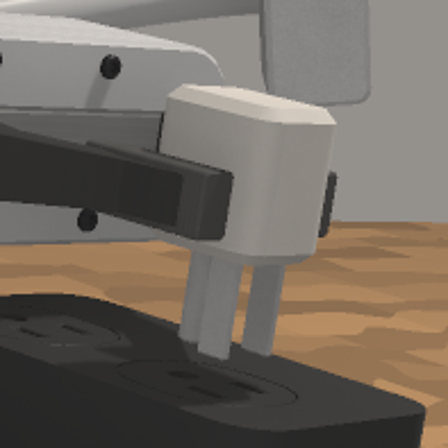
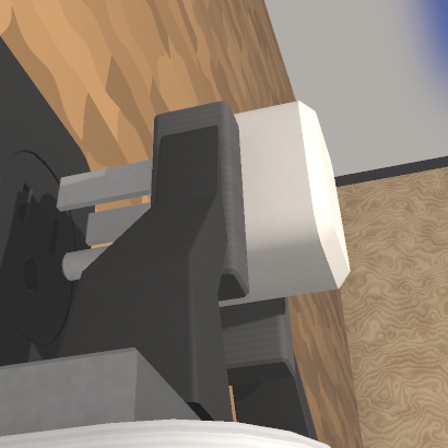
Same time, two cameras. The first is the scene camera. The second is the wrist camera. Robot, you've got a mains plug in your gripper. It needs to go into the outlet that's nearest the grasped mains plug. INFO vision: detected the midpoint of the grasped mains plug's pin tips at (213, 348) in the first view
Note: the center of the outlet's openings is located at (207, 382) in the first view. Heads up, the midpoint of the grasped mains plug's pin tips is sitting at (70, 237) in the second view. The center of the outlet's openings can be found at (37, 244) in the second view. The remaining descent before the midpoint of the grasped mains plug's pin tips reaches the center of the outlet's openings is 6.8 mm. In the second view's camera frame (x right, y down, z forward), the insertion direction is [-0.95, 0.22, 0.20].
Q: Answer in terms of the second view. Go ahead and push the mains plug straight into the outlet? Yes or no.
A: Yes. It's lined up and straight, so guide it straight in.
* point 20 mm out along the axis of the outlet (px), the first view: (223, 280)
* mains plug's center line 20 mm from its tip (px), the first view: (230, 244)
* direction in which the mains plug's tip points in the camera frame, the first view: [-0.16, 0.97, 0.18]
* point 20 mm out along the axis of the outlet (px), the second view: (138, 225)
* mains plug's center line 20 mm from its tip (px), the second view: (174, 218)
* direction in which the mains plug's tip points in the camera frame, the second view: [-0.95, 0.22, 0.20]
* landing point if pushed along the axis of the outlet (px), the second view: (36, 243)
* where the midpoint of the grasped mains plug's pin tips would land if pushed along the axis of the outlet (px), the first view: (207, 382)
